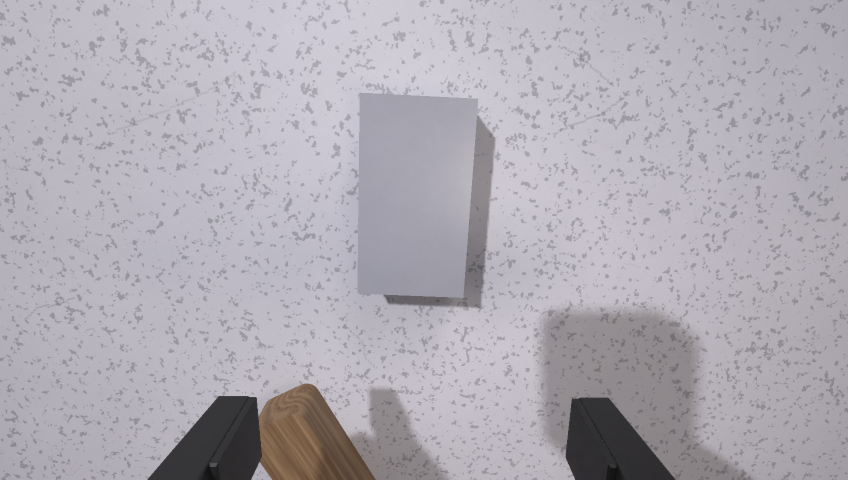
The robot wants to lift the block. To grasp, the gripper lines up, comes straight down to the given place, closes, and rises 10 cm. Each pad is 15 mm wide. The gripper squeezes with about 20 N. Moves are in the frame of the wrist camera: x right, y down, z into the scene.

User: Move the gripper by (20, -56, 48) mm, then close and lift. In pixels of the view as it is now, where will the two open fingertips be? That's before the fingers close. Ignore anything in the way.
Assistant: (374, 192) and (581, 195)

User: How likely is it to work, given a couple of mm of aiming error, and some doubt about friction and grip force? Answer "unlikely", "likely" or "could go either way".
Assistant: unlikely

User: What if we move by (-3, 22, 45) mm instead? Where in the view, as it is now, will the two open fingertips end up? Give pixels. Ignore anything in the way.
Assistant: (301, 436) and (513, 436)

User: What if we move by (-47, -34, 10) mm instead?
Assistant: (77, 265) and (358, 268)

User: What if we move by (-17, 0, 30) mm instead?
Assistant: (238, 383) and (476, 384)

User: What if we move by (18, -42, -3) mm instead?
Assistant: (338, 232) and (654, 235)

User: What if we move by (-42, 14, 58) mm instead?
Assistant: (199, 397) and (394, 398)

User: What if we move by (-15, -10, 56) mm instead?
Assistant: (274, 330) and (471, 332)
